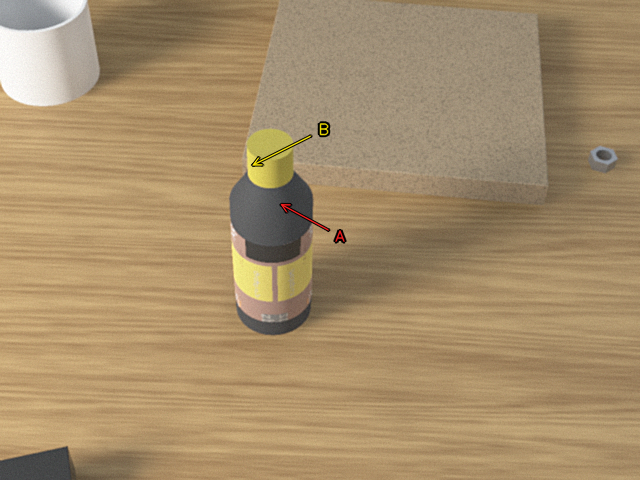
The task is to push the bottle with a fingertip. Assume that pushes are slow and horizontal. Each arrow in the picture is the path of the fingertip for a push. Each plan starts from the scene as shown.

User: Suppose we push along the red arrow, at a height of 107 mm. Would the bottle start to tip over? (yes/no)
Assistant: yes

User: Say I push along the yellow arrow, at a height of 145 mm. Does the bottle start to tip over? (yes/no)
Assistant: yes
